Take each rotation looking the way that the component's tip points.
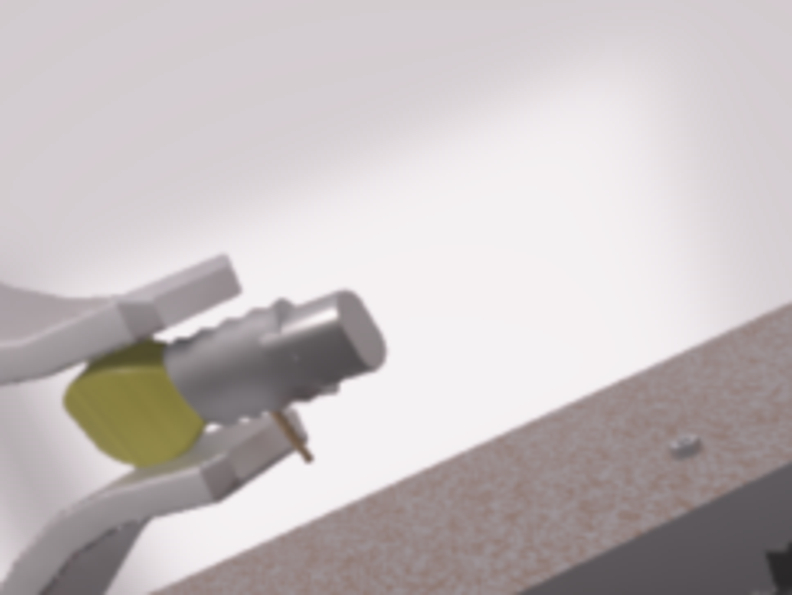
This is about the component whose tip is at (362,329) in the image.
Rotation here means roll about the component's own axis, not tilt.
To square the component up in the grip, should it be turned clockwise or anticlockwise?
Anticlockwise
